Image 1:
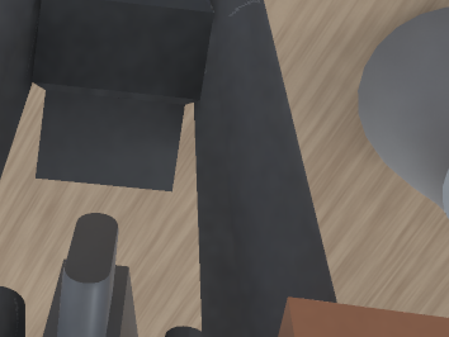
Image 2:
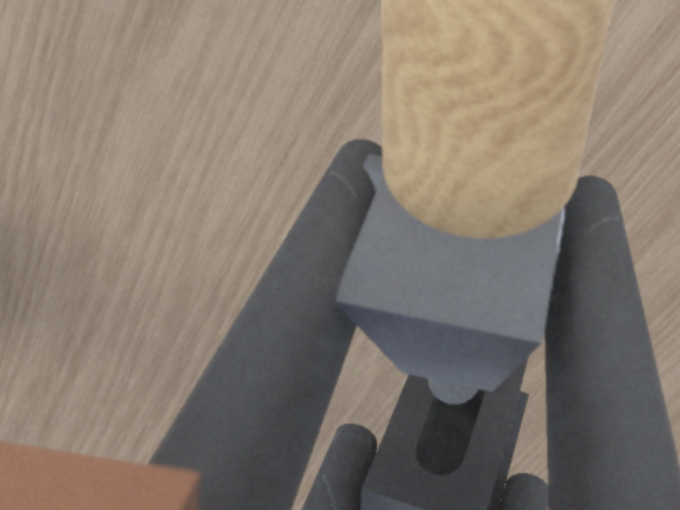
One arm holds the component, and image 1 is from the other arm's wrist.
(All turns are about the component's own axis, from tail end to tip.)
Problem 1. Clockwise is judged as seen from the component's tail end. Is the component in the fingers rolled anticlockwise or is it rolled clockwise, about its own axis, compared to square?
Clockwise
